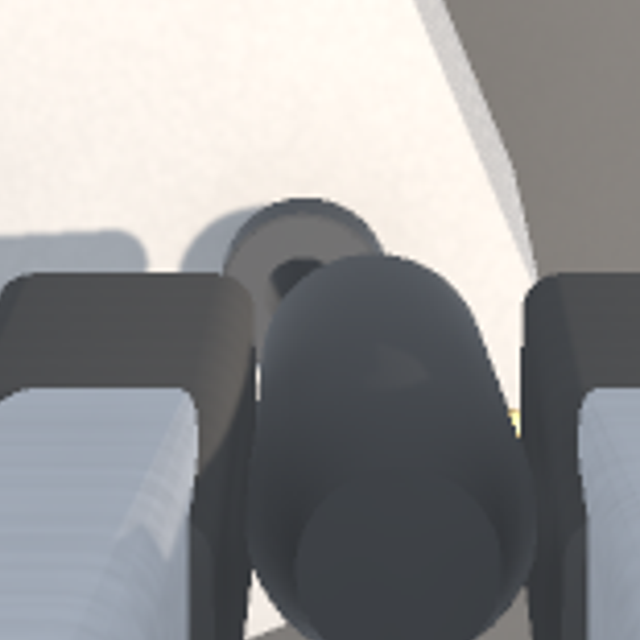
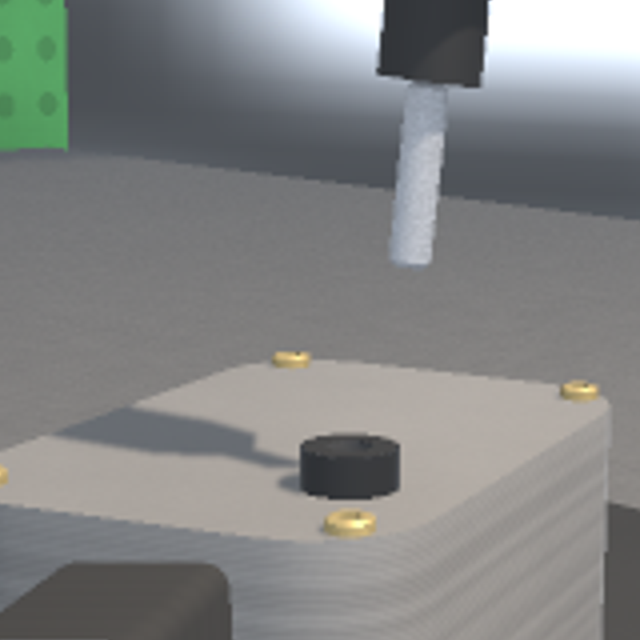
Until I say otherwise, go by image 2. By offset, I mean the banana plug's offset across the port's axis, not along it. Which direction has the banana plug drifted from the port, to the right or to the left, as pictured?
It has drifted to the right.
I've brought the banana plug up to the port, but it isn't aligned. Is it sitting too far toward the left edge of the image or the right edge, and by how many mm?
The right edge, 5 mm
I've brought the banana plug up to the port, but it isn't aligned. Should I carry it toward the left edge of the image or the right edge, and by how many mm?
The left edge, 5 mm
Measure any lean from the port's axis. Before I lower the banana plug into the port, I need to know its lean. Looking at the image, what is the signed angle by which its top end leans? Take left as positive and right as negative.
-5°
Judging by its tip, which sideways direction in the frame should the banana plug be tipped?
Right
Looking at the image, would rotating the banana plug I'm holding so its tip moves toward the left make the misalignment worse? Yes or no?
Yes
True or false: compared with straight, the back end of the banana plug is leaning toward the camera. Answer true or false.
false
